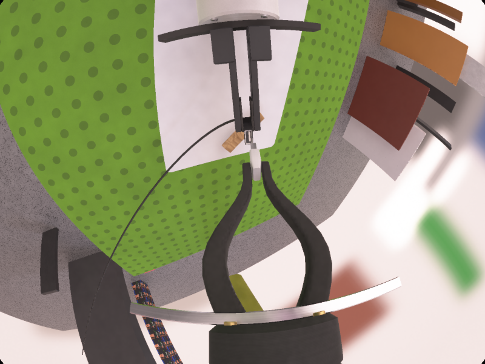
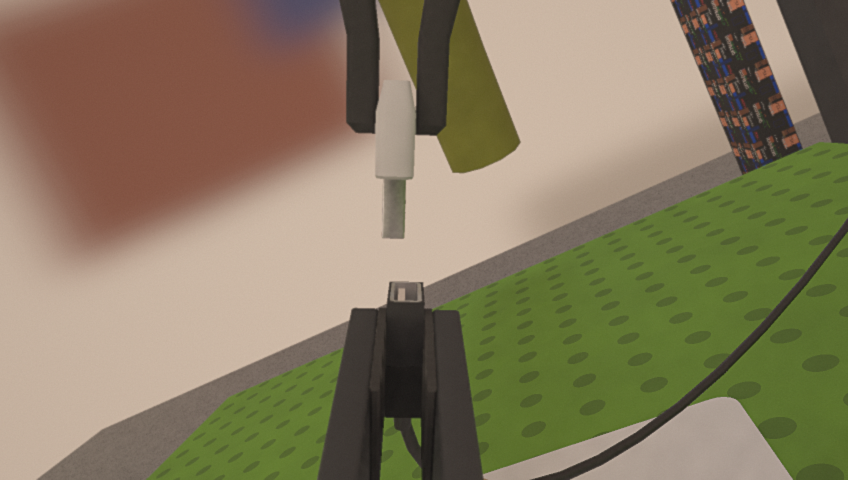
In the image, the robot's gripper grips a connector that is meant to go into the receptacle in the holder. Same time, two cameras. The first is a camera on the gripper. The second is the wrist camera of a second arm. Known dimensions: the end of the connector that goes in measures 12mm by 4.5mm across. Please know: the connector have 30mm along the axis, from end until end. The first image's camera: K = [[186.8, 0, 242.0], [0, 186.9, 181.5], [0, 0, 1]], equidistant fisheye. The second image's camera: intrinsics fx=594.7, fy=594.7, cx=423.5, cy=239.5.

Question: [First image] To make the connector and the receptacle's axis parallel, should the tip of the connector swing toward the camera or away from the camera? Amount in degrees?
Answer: 0°
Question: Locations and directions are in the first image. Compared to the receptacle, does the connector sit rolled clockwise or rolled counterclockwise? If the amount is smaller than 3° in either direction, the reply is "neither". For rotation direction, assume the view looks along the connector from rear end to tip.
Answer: neither
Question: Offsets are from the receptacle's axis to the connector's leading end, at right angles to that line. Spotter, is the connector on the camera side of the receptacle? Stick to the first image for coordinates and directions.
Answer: No
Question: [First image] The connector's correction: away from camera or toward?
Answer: Toward the camera.
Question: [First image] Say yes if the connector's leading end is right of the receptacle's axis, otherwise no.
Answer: Yes
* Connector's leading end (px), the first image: (253, 148)
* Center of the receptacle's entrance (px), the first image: (248, 137)
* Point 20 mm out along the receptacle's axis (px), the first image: (250, 151)
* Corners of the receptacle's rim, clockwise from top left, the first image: (245, 131), (251, 130), (251, 142), (246, 143)
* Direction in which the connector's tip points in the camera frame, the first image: [-0.04, -0.72, 0.69]
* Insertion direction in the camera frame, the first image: [-0.04, -0.72, 0.69]
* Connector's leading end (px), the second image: (393, 233)
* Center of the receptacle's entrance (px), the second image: (406, 291)
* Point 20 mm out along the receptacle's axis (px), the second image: (408, 193)
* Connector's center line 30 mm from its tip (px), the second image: (397, 83)
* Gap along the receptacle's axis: 11.1 mm
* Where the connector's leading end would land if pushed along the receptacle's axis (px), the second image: (392, 284)
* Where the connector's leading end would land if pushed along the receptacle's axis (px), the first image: (252, 141)
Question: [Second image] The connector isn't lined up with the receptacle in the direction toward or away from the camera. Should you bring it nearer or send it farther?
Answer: Nearer
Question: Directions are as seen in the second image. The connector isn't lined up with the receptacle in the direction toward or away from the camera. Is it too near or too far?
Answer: Too far
